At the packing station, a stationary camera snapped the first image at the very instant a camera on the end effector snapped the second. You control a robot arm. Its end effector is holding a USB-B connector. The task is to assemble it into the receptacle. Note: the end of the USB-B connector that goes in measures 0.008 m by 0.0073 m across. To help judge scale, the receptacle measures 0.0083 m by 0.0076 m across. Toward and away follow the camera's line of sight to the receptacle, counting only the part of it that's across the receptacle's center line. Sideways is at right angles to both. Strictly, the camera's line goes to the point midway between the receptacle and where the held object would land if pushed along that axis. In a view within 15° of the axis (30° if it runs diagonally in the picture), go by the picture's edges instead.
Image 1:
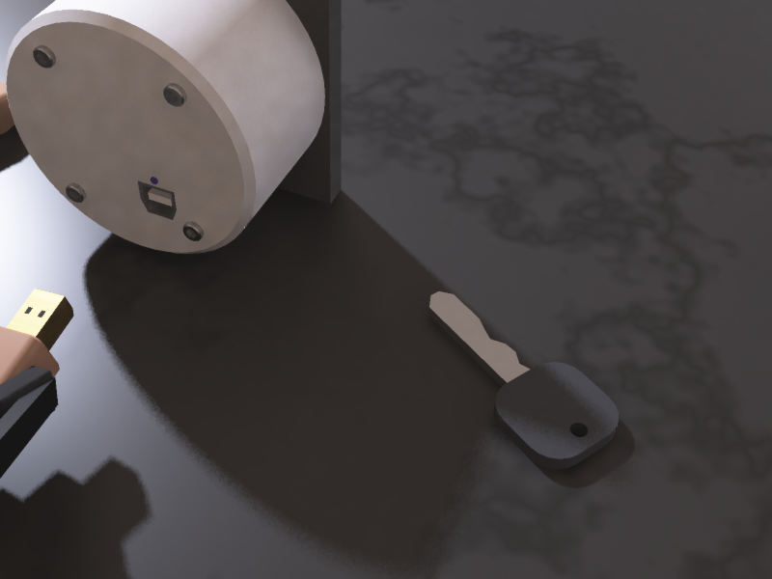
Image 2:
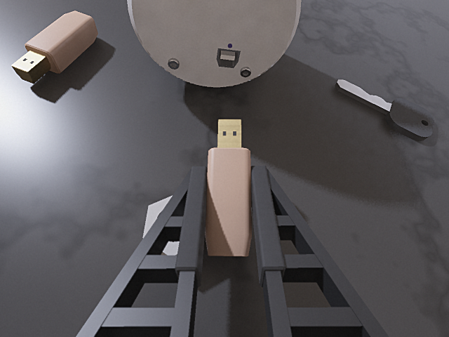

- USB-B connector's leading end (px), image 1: (57, 301)
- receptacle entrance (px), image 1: (158, 201)
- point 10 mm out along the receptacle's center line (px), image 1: (135, 226)
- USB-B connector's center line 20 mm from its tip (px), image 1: (3, 376)
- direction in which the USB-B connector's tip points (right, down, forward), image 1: [0.39, -0.76, 0.52]
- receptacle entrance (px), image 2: (227, 58)
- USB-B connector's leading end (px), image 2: (229, 124)
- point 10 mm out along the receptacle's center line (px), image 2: (227, 73)
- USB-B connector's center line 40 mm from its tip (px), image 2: (228, 237)
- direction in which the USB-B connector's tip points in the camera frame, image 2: [0.02, -0.94, 0.33]
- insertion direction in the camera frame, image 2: [0.00, -0.87, 0.49]
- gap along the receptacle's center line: 40.0 mm
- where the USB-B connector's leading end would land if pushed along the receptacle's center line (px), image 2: (228, 53)
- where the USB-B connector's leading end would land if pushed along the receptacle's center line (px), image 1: (156, 192)

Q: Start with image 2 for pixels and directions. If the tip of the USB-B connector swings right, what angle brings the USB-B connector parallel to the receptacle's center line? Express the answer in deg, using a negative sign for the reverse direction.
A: -1

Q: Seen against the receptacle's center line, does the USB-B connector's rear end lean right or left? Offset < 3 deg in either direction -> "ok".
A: ok

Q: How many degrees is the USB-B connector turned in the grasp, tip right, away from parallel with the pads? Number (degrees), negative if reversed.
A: 1

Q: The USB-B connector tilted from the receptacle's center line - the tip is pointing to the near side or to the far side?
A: near side

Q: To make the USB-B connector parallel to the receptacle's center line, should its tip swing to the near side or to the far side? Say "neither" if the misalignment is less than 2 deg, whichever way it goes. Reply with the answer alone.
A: far side

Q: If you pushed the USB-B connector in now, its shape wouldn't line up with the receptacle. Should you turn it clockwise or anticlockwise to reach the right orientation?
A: Turn it clockwise.

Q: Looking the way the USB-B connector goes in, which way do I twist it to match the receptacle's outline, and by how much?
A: Clockwise, 9°

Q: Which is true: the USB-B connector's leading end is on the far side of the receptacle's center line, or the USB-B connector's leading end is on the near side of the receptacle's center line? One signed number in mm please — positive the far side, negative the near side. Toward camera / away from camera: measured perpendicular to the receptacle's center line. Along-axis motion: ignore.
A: -2.7

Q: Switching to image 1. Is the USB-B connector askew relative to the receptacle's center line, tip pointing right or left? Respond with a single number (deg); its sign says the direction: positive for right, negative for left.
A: -6
